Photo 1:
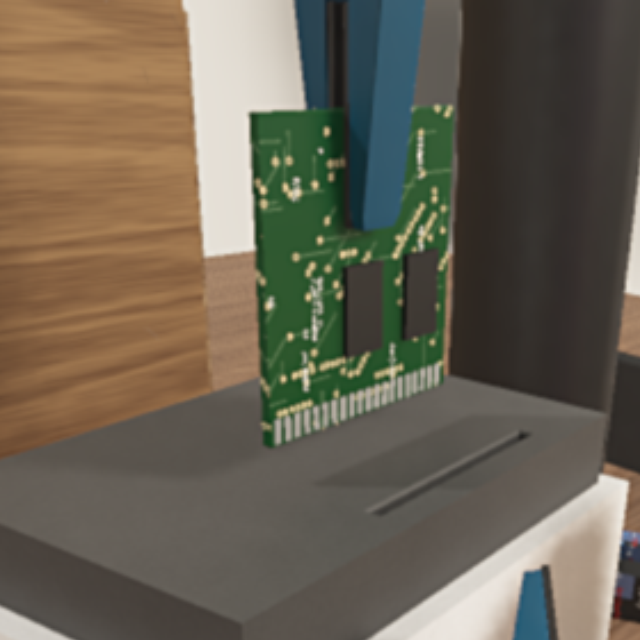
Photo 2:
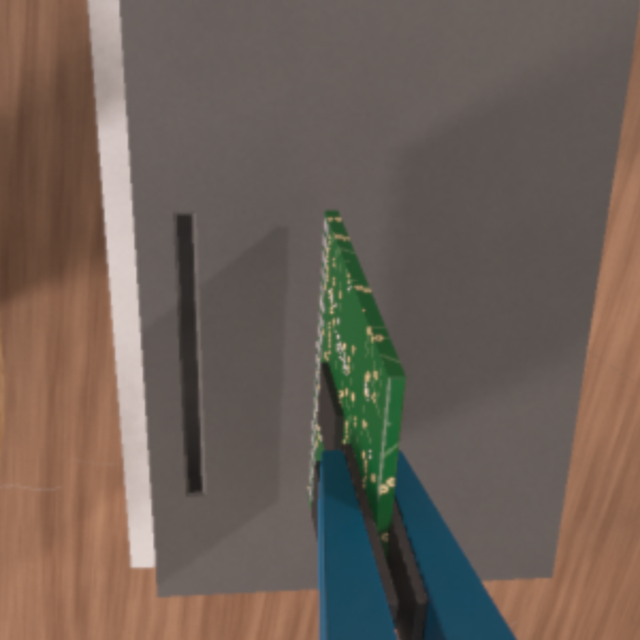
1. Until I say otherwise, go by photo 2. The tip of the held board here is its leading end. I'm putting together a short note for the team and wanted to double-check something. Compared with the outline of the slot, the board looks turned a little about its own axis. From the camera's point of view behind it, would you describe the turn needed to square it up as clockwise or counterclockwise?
Counterclockwise
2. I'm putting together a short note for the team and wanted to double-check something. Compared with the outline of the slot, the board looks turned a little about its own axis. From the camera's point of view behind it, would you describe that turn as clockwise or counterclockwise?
Clockwise
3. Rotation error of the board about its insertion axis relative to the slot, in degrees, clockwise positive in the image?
+1.9
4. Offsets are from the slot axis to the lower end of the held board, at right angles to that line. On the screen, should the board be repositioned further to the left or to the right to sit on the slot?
It should be repositioned further to the left.
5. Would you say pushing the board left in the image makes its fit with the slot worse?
No
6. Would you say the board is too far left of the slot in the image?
No
